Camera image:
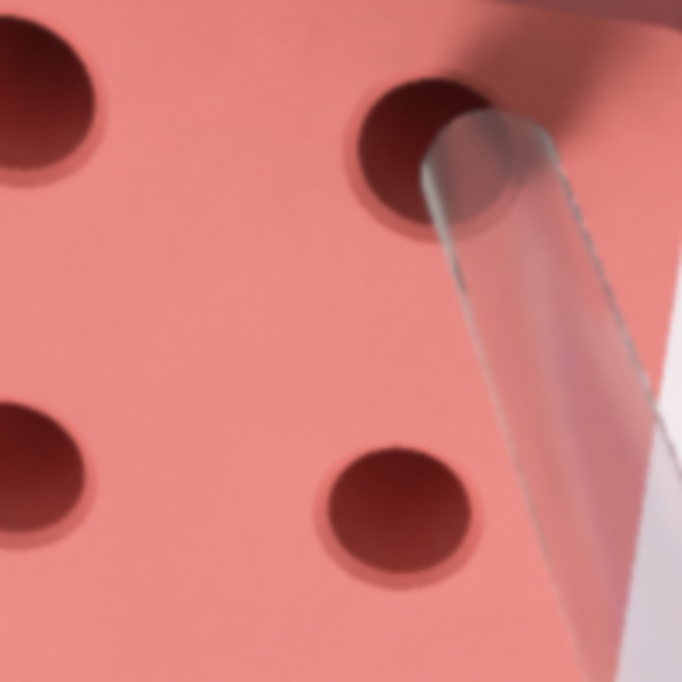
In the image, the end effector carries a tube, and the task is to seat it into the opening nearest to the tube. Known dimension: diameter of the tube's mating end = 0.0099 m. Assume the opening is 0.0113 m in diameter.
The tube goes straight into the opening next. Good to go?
Not yet. Swing the tube's tail end 13° left and 13° closer to the camera, pivoting on its leading end. Move the tube 3.8 mm left and 1.0 mm farther from the camera. Then push it straight in.
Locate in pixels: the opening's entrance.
(435, 157)
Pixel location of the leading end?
(488, 164)
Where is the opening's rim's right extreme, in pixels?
(512, 166)
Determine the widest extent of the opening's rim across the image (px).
159 px
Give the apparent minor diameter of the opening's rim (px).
147 px
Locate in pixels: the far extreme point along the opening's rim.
(429, 230)
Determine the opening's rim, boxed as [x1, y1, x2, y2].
[356, 81, 513, 231]
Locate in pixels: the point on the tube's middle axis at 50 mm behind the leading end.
(658, 633)
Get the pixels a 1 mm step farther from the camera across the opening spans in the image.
13.2
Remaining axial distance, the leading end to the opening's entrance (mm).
3.4 mm
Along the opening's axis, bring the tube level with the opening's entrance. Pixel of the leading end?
(489, 149)
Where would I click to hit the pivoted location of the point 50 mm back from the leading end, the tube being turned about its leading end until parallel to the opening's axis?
(474, 466)
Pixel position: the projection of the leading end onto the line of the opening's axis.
(433, 172)
